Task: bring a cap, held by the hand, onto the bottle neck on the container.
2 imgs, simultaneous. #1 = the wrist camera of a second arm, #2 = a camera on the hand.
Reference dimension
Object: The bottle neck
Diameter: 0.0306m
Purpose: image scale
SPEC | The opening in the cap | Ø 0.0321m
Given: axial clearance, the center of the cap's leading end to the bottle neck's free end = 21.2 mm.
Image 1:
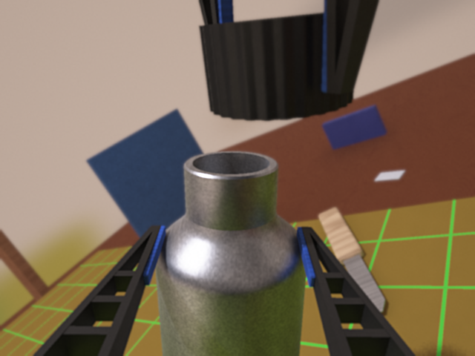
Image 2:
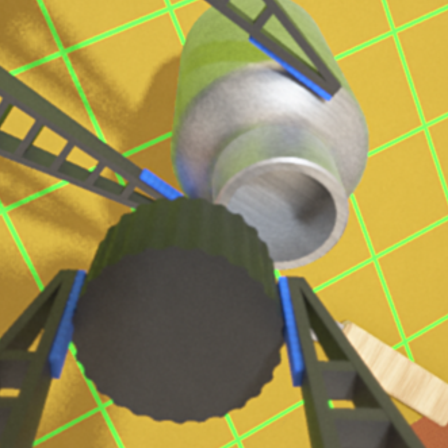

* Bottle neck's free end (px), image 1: (231, 162)
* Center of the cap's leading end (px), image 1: (279, 101)
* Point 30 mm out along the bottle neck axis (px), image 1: (231, 65)
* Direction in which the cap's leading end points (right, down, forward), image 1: [0.09, 0.91, 0.41]
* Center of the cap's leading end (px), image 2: (183, 279)
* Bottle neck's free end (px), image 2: (280, 218)
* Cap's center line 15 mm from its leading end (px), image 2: (178, 324)
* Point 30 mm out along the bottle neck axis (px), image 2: (297, 309)
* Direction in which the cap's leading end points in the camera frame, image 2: [0.05, -0.37, 0.93]
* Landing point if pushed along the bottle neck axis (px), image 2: (186, 219)
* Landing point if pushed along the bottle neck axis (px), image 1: (275, 179)

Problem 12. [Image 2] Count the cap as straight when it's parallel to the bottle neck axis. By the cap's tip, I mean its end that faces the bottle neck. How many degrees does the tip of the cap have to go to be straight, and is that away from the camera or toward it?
8.1°, toward the camera

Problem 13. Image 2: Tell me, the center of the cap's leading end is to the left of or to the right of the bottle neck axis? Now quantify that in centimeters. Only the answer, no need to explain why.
Left, 2.1 cm

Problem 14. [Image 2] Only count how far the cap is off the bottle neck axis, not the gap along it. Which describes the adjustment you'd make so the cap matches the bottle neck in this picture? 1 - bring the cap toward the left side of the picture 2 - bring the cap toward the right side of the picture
2

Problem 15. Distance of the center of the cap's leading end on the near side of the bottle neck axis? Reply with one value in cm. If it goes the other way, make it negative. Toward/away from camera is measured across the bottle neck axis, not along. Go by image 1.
1.6

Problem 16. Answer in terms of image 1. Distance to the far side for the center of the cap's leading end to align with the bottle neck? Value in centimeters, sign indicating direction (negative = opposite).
1.6
